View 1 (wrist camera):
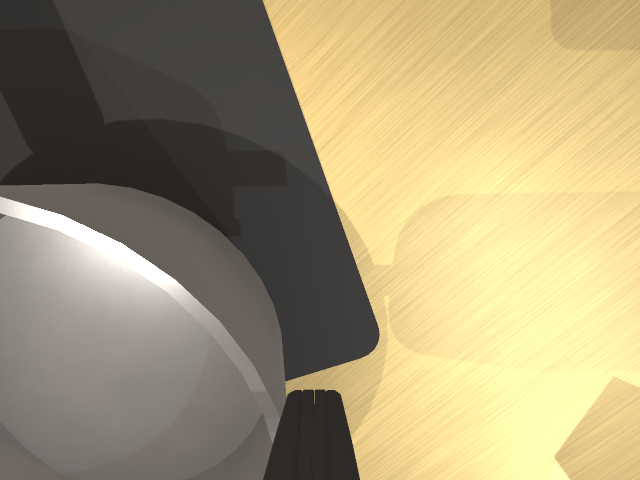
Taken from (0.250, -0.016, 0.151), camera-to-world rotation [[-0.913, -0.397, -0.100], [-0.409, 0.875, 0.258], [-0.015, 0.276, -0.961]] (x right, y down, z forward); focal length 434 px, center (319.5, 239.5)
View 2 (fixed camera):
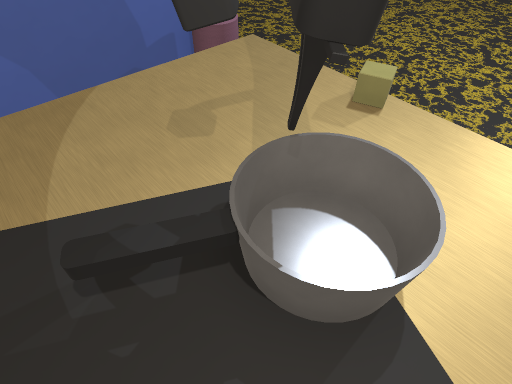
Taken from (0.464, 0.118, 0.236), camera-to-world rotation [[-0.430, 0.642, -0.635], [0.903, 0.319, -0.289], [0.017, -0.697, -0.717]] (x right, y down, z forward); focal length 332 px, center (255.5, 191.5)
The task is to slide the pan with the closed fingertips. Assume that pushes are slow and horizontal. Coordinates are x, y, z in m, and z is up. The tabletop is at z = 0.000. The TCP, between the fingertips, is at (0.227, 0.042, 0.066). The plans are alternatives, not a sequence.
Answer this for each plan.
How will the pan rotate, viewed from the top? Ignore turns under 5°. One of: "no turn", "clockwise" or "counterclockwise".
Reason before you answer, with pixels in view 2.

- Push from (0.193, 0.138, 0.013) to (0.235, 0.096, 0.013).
Center of mass: (317, 230)
Path: (389, 179) to (336, 193)
Looking along the push, its line passes 0.042 m right of the center of mass.
Pushing on the right turns it counterclockwise.
Answer: counterclockwise

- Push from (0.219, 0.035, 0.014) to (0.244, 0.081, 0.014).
Center of mass: (317, 230)
Path: (282, 163) to (318, 193)
Looking along the push, its line passes 0.037 m left of the center of mass.
Pushing on the left turns it clockwise.
Answer: clockwise

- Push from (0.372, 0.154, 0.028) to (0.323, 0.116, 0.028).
Center of mass: (317, 230)
Path: (371, 355) to (333, 266)
Looking along the push, its line passes 0.001 m left of the center of mass.
That leaves almost no lever to turn it.
Answer: no turn
